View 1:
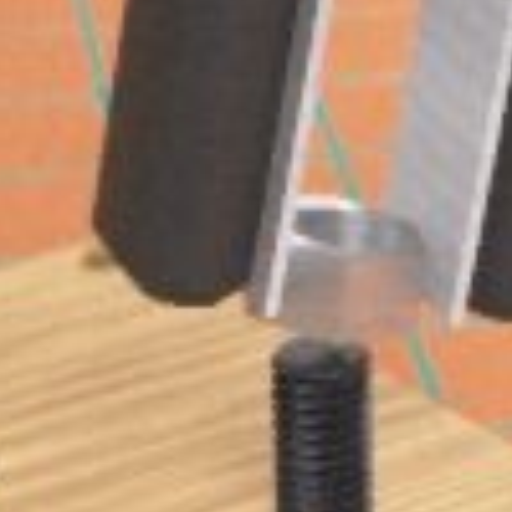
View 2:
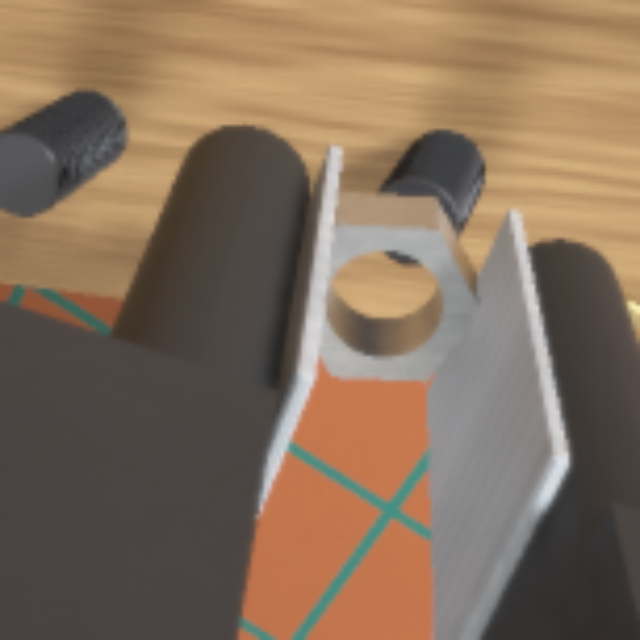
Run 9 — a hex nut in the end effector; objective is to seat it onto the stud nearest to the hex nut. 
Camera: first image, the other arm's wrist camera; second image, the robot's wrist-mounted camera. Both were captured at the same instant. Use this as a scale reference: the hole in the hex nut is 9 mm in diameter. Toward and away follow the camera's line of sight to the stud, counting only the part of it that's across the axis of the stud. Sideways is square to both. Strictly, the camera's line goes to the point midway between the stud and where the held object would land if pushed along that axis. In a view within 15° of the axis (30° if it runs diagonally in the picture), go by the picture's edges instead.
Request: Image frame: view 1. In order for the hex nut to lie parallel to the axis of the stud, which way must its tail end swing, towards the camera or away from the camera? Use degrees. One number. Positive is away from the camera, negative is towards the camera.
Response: -4

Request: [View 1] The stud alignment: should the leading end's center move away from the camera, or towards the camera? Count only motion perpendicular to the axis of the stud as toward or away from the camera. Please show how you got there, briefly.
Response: View 1: leading end at (324,311), stud at (321,353)
View 2: leading end at (385,268), stud at (413,223)
Let g be the gap along the axis, d the offset away from view 1's camera, and s the offset to the right in view 1
s ≈ 0.3 mm
In view 1 it looks 3.2 mm out along the axis: 0.91 g + 0.41 d = 3.2
In view 2 it looks 4.2 mm out along the axis: 0.36 g - 0.92 d + 0.17 s = 4.2
Solving: g = 4.7 mm, d = -2.7 mm
=> Away

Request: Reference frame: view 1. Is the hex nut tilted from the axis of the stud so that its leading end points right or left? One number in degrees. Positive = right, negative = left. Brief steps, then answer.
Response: Leading end at (324,311)
10 mm back along its center line: (347,187)
If it were straight, that would be at (322,188)
The difference has a component of 24.9 px right
At about 13.43 px/mm, that's 24.9 / 13.43 = 1.9 mm
Its tail end leans asin(1.9 / 10) = 11° that way, so its leading end points left
=> -11

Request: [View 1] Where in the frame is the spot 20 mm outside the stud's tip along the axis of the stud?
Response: (316,109)

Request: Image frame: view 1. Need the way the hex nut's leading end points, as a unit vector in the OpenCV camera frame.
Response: [-0.18, 0.93, 0.33]

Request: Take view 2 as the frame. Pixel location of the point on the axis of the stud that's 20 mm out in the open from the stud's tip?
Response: (361,314)

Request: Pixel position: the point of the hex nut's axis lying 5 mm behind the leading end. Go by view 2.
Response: (384,295)

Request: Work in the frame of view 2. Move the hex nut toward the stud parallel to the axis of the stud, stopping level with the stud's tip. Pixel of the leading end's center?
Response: (396,248)

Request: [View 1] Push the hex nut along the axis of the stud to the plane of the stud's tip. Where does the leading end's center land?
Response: (325,368)
